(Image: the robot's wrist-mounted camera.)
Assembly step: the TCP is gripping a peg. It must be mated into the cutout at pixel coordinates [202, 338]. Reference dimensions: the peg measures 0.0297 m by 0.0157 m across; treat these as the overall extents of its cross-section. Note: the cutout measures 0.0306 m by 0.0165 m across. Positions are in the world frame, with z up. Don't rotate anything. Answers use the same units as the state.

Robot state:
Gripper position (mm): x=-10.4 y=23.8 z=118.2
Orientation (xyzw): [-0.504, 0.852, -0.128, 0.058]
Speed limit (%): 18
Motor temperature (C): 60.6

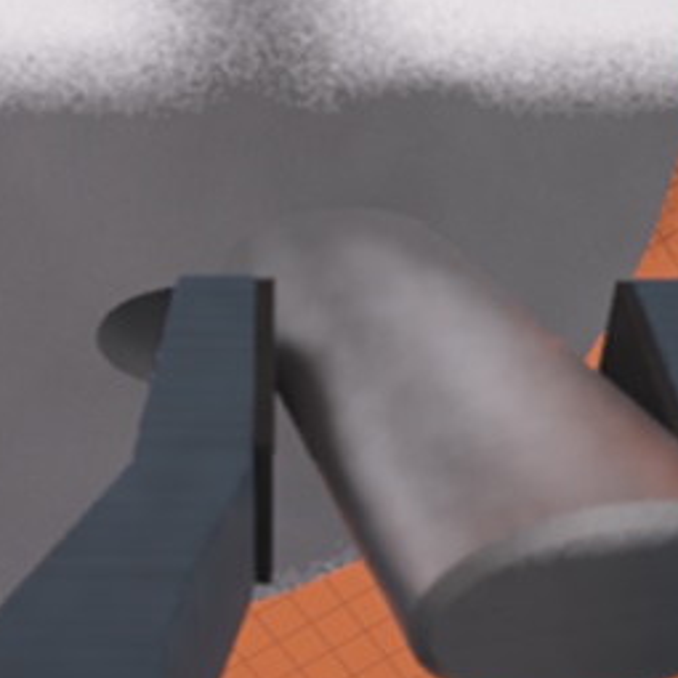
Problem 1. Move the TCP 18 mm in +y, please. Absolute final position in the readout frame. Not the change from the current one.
x=-10.4 y=41.8 z=118.2
